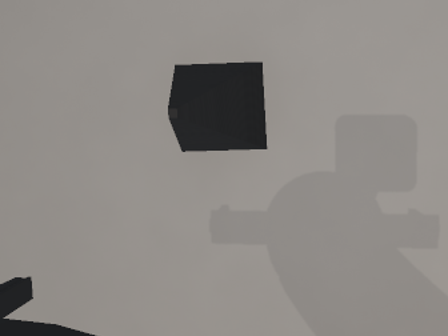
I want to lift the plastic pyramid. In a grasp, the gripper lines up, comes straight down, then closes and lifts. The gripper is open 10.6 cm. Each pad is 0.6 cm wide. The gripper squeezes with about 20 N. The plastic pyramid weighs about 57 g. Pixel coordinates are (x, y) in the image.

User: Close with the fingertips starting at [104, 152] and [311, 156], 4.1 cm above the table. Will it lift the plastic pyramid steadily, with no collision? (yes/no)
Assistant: no
